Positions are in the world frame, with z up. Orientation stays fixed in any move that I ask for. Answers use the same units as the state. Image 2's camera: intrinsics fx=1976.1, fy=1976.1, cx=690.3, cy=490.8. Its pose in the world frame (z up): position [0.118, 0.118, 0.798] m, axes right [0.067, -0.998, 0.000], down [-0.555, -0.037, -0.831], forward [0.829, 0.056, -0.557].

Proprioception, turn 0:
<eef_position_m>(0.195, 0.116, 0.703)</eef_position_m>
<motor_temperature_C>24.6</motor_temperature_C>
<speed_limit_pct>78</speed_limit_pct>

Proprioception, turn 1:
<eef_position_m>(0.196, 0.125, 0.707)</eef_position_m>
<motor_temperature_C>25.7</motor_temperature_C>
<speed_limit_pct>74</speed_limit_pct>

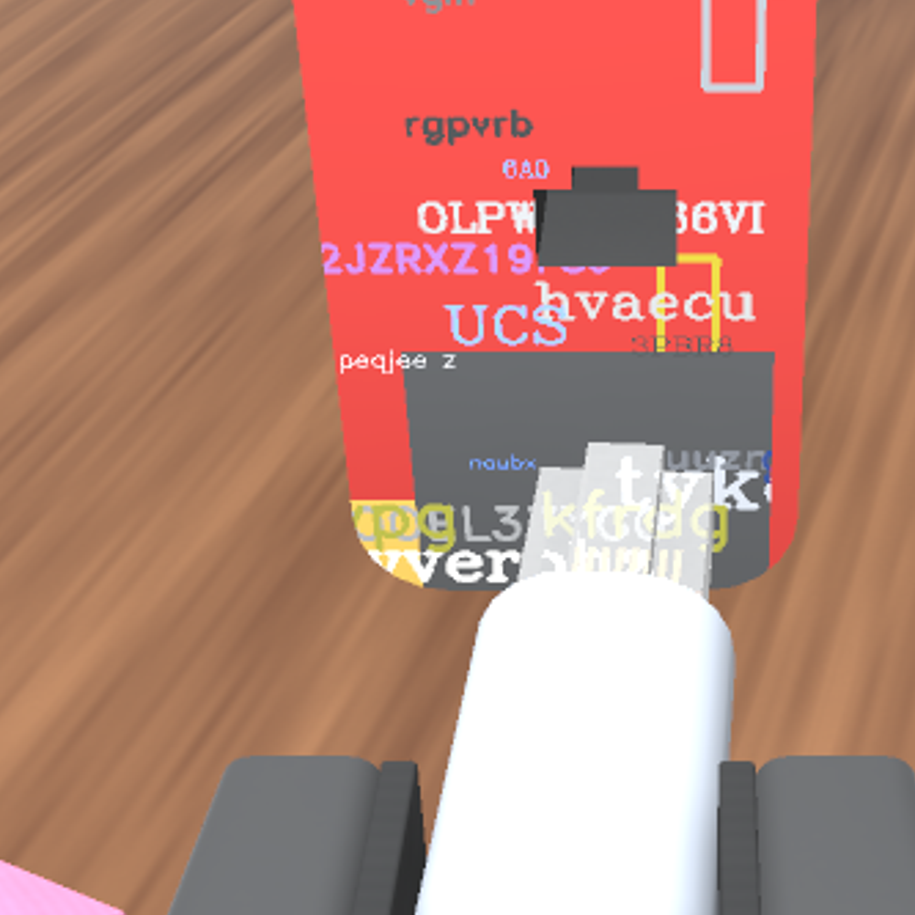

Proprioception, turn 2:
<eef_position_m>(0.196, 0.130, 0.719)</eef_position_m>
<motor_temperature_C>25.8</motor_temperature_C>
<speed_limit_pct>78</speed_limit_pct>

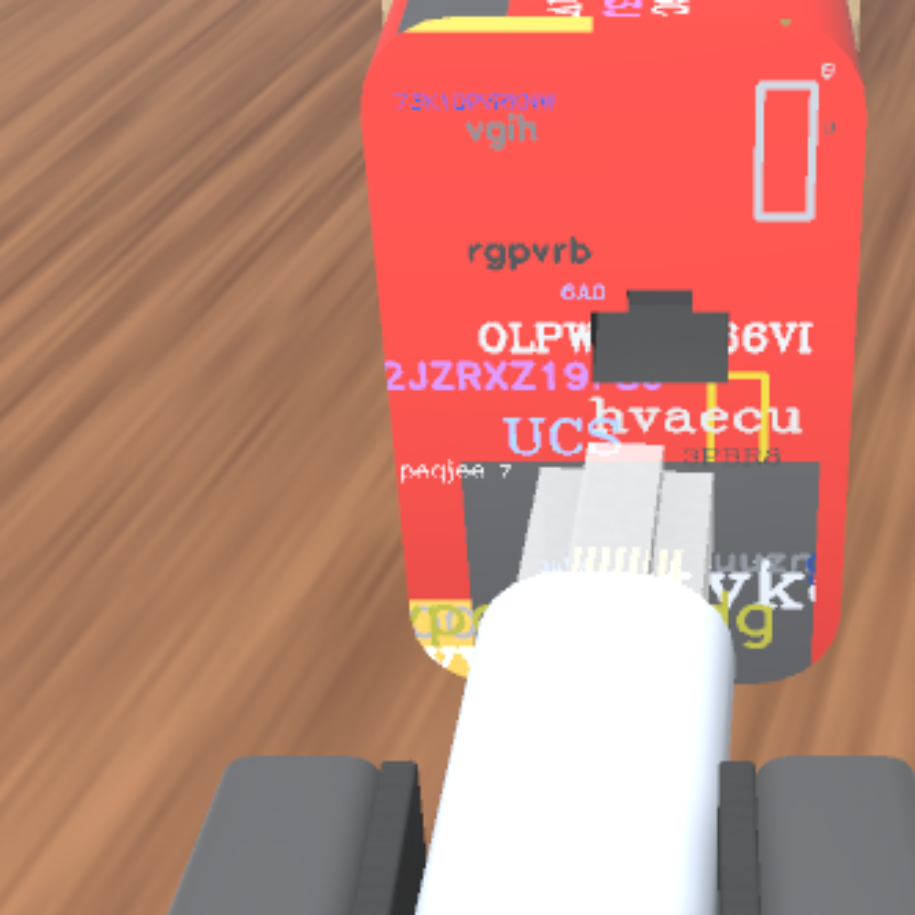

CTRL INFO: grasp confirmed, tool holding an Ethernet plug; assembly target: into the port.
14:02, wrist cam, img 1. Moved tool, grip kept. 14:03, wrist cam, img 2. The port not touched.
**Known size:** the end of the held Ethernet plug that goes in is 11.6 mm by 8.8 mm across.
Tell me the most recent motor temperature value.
25.8 C
